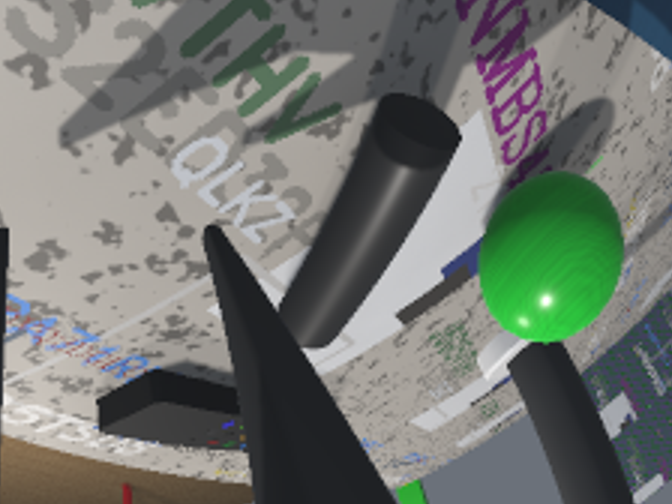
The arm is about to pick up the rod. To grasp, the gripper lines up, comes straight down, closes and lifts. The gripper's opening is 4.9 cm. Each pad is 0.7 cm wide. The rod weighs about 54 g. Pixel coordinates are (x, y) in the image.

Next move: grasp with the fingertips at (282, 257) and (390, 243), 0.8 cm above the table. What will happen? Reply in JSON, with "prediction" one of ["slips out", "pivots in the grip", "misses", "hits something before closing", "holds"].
{"prediction": "holds"}
